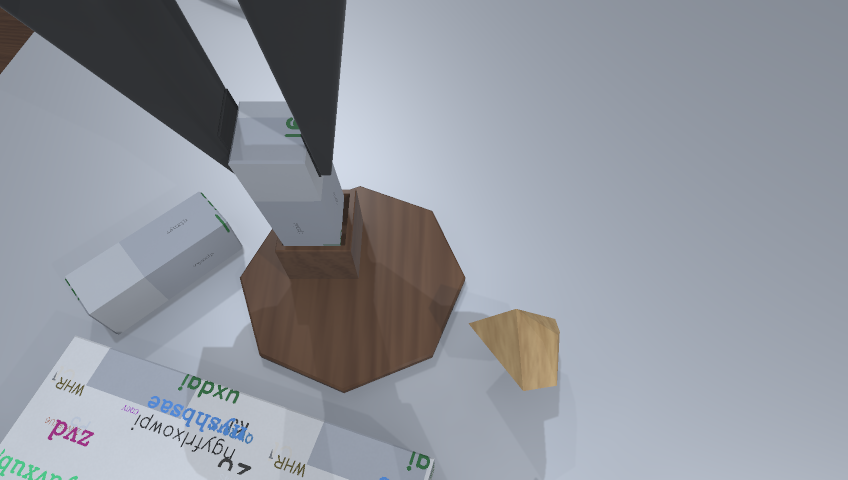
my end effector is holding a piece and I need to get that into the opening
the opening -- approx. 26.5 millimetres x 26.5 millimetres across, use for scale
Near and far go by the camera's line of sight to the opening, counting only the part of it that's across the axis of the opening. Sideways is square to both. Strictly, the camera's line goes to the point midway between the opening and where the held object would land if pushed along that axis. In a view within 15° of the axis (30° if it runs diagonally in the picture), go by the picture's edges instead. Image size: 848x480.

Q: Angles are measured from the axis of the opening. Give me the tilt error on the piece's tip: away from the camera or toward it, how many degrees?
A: Away from the camera, 6°
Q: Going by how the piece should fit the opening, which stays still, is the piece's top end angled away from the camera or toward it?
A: The top end is angled 6 degrees toward the camera.
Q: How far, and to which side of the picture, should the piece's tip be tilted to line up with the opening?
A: 3° to the left
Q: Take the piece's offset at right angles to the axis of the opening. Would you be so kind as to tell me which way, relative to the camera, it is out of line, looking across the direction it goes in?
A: Toward the camera
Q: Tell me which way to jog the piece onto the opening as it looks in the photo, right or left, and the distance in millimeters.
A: Right, 1 millimeter
